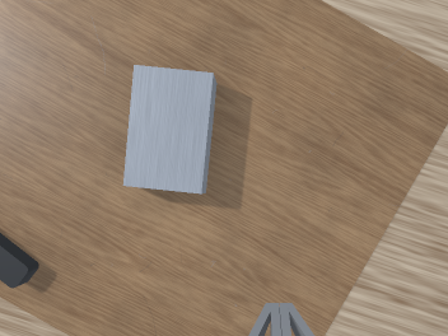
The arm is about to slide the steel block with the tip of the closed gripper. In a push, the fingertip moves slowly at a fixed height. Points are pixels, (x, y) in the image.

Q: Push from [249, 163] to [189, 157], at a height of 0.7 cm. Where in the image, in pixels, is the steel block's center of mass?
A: [171, 132]

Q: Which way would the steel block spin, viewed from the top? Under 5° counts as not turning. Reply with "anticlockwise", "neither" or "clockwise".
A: clockwise
